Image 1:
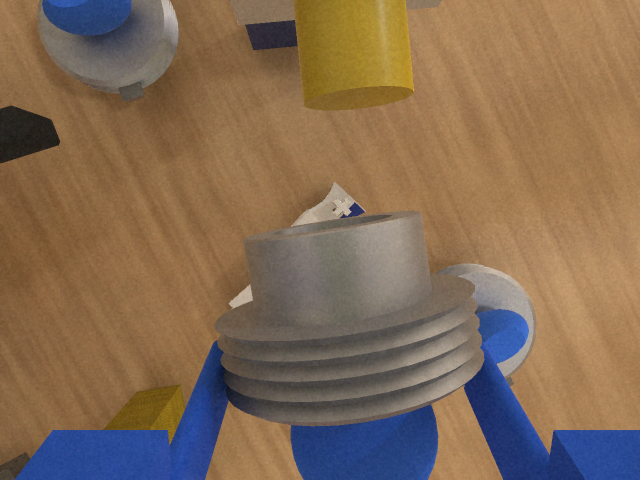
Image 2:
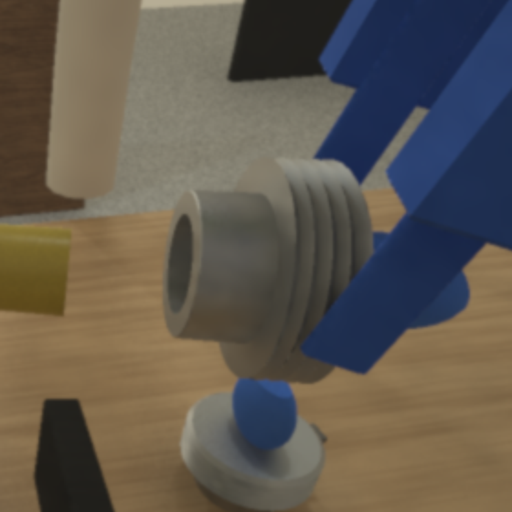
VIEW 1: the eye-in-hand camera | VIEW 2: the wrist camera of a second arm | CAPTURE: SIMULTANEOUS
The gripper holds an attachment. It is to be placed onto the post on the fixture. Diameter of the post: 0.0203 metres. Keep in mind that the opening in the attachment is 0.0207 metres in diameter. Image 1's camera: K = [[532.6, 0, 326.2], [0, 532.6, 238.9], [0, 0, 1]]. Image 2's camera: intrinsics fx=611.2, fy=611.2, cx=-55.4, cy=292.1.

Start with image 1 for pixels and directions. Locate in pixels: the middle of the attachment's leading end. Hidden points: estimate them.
(331, 224)
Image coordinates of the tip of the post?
(358, 99)
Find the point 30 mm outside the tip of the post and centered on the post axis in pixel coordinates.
(374, 259)
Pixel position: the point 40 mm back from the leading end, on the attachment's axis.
(365, 447)
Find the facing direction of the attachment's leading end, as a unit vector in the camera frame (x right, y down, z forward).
[-0.15, -0.98, -0.09]
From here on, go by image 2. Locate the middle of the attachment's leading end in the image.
(179, 264)
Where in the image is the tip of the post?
(67, 273)
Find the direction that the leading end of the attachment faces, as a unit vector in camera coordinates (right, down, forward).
[-0.99, -0.08, 0.14]
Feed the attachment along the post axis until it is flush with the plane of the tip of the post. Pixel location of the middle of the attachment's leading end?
(69, 255)
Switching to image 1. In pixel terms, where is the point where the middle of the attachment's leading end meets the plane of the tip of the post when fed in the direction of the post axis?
(318, 93)
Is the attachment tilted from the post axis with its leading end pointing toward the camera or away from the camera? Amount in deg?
Toward, 1°
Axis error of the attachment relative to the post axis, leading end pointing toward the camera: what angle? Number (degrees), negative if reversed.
1
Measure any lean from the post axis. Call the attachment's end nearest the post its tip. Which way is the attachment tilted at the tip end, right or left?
Left
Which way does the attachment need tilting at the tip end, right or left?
Right
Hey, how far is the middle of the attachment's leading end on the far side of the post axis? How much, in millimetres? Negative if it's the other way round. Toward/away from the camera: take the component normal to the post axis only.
-9.7
